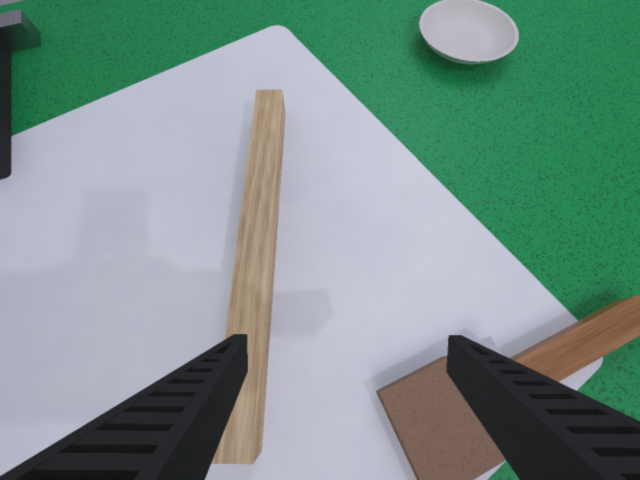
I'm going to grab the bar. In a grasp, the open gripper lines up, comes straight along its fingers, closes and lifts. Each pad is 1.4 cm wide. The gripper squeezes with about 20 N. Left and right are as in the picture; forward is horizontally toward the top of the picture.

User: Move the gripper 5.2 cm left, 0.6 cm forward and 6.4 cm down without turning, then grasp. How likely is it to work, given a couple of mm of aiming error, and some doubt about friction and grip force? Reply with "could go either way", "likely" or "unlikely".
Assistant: likely

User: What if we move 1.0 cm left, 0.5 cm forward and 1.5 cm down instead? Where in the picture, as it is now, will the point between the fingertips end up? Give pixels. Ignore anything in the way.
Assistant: (320, 342)

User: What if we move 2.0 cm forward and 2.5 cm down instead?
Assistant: (341, 310)
